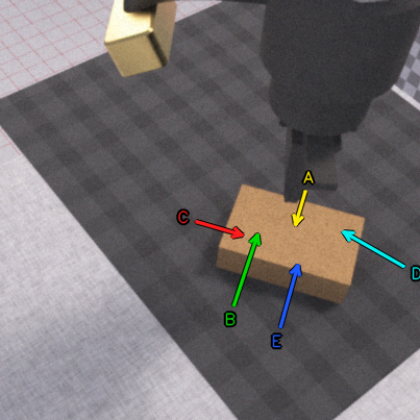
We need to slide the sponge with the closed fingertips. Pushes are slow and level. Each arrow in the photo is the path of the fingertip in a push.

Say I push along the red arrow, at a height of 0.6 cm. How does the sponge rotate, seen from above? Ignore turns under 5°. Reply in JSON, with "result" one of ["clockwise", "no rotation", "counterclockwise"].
{"result": "no rotation"}
